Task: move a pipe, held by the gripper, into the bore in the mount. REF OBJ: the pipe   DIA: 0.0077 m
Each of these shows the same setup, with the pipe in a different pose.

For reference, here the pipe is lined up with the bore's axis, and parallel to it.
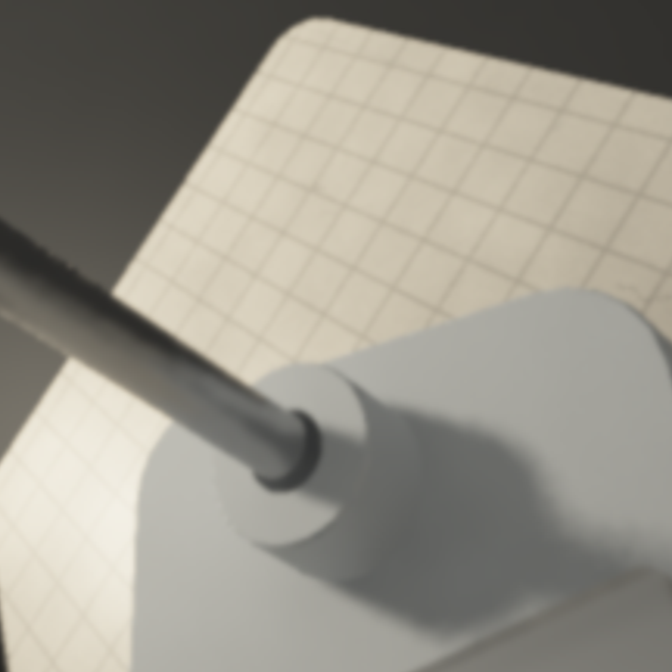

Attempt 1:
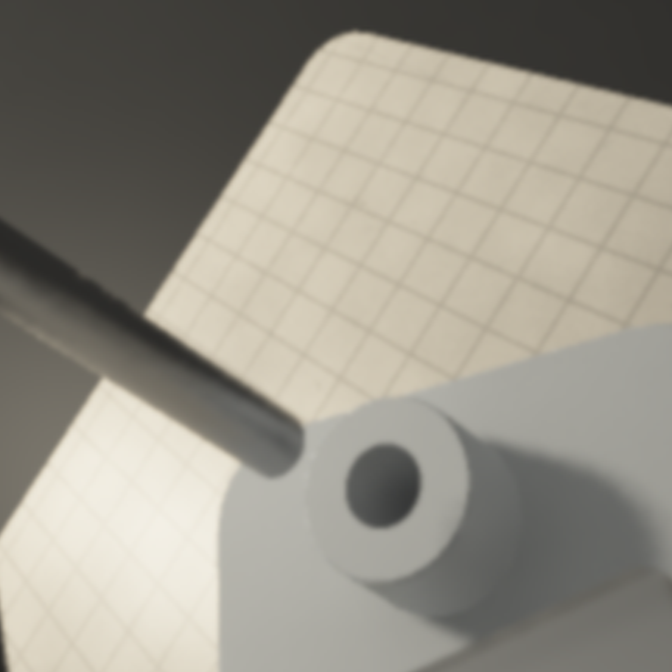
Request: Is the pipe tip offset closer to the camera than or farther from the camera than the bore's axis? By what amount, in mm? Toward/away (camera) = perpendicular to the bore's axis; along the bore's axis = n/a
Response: Farther, 4.7 mm
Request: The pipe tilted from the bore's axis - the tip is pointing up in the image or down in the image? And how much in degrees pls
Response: 0 degrees
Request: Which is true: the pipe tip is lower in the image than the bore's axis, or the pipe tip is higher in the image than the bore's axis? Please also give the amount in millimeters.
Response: Lower, 2.6 mm
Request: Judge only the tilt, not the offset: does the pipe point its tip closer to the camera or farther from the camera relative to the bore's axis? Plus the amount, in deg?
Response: 0 degrees
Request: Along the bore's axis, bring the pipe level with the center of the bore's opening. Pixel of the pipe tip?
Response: (340,485)
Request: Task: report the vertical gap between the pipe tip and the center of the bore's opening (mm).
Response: 12.0 mm

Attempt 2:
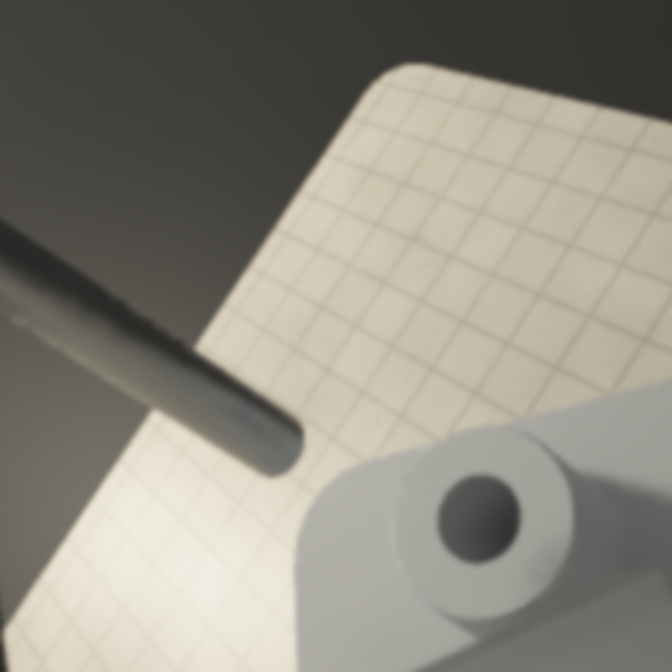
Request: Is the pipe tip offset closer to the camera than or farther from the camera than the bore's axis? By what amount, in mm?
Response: Farther, 12.6 mm
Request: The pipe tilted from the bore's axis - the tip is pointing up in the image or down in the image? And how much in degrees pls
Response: Up, 1 degree
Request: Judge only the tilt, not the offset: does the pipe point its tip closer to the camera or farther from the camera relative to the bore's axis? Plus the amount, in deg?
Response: Farther, 2 degrees
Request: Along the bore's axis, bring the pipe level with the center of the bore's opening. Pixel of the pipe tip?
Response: (366,506)
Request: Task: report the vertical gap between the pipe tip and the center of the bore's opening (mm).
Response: 16.6 mm

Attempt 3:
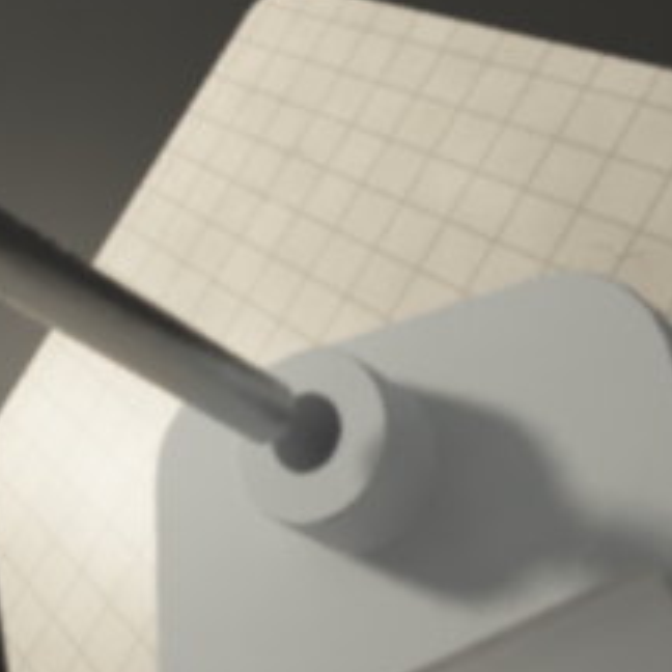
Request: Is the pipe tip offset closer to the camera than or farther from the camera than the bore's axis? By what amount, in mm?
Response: Closer, 0.2 mm
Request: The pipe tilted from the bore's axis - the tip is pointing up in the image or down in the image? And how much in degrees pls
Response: 0 degrees
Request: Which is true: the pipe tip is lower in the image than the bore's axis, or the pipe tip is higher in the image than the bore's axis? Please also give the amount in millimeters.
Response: Lower, 0.2 mm
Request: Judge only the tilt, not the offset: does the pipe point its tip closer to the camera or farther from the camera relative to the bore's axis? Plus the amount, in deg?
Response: 0 degrees
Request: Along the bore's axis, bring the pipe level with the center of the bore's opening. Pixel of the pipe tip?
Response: (306,434)
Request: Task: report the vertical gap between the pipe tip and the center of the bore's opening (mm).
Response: 7.6 mm

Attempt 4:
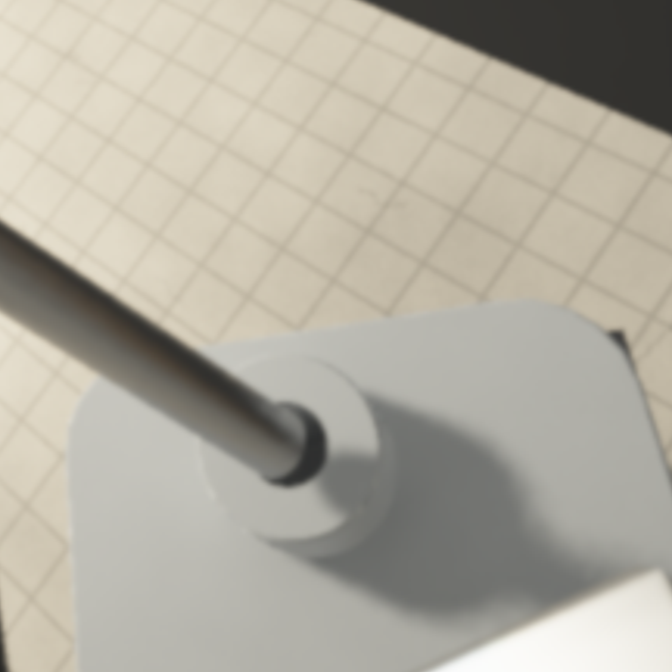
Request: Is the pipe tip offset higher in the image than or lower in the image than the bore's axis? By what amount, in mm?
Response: Lower, 1.3 mm
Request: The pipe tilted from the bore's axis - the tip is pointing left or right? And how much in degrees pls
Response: Right, 21 degrees
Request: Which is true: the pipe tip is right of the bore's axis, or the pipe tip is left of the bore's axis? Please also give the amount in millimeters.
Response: Right, 0.1 mm
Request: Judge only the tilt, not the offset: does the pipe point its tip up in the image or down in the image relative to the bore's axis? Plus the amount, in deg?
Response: Down, 13 degrees
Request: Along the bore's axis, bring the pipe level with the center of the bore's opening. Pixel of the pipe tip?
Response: (288,455)
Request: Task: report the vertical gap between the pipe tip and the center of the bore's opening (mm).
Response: 5.7 mm

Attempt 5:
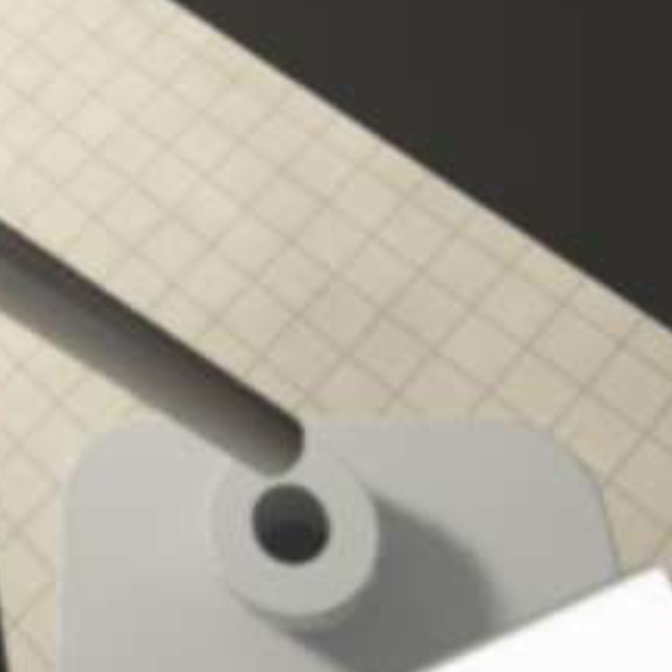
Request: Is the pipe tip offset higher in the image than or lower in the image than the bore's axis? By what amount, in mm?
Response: Higher, 3.5 mm
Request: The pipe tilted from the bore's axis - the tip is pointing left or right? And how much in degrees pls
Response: Right, 32 degrees
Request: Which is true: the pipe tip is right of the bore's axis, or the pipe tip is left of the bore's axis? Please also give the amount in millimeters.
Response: 0.0 mm
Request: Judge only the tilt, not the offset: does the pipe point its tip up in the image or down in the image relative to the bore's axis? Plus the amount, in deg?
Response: Down, 12 degrees
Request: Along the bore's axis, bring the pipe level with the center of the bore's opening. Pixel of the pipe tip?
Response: (285,494)
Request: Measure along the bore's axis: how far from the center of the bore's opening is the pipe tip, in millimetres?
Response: Can't tell exactly from nearly end-on: probably 14 to 32 mm. A look from the side would settle it.

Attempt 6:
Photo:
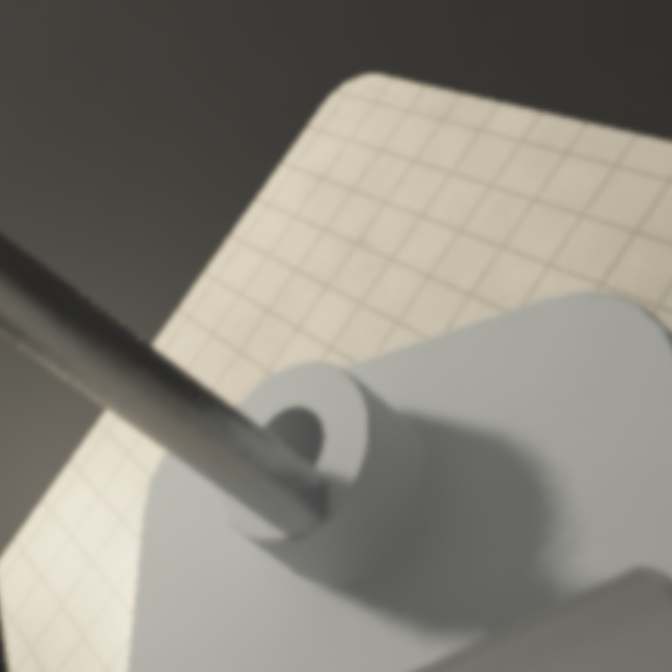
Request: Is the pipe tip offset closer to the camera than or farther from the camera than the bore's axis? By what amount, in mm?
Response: Closer, 5.6 mm
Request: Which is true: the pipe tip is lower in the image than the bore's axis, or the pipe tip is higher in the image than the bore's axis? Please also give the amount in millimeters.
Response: Lower, 3.8 mm
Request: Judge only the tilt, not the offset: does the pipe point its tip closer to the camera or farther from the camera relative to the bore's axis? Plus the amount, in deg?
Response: Closer, 1 degree
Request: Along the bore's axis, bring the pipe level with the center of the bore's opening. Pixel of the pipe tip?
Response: (300,500)
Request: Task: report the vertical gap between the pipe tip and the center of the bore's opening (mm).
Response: 0.2 mm

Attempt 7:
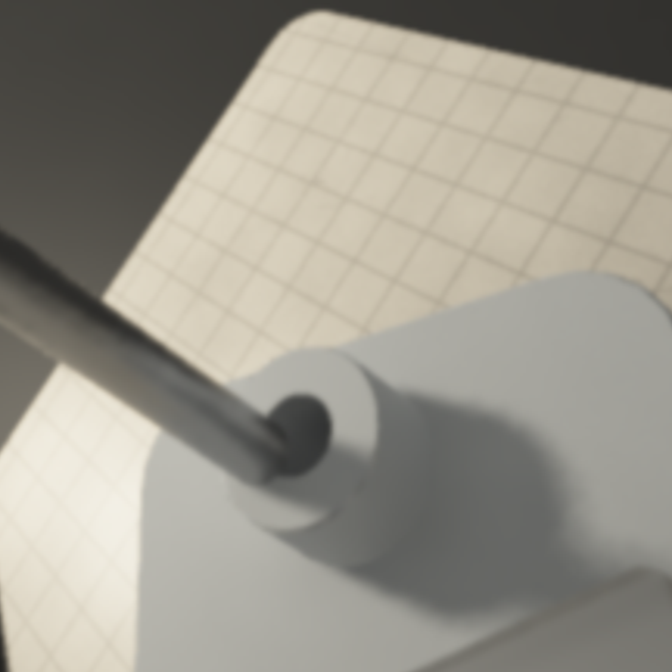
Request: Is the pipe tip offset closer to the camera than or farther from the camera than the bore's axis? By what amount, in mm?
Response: Farther, 2.8 mm
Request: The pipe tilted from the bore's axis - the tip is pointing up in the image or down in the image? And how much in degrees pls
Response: Down, 1 degree
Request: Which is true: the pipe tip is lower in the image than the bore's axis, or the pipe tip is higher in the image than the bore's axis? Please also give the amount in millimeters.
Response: Lower, 3.8 mm
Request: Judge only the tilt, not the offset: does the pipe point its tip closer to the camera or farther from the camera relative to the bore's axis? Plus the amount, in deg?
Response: Farther, 1 degree
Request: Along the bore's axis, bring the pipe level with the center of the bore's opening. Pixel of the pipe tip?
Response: (260,453)
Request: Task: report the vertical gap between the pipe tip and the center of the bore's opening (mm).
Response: 0.3 mm
